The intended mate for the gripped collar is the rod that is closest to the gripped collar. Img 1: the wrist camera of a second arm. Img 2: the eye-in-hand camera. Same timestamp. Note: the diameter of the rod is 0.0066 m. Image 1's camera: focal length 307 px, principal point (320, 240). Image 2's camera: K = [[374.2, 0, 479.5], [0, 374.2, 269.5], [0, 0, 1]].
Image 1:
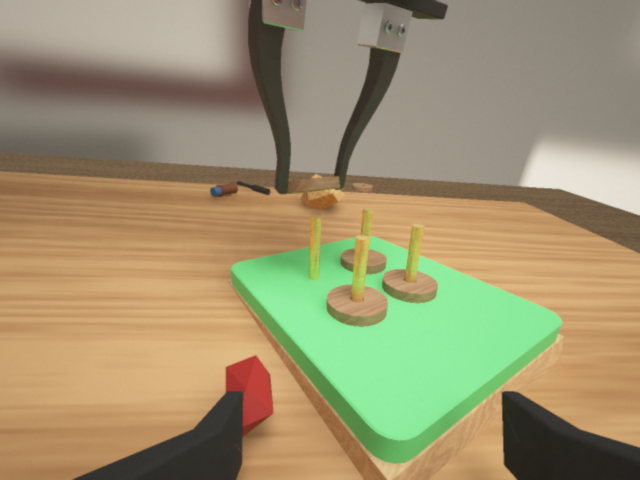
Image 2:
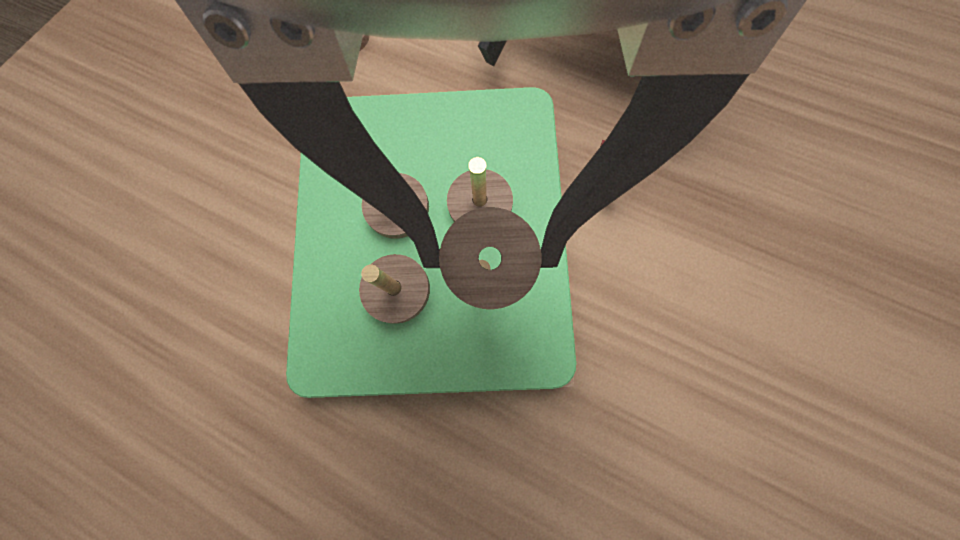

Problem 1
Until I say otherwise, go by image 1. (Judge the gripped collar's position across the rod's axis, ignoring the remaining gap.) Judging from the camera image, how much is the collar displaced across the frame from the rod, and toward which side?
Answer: 3 mm toward the left
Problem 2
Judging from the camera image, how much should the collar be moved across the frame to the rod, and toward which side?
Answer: 3 mm toward the right
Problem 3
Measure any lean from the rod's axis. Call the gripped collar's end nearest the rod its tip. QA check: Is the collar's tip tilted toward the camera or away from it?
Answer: The tip is tilted 12° toward the camera.
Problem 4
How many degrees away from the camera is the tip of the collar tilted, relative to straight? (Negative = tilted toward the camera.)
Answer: -12°
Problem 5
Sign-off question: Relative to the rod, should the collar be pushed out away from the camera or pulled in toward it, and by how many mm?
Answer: Out away from the camera, 2 mm
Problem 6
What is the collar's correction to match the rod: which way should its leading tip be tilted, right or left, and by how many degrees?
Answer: Left, 8 degrees
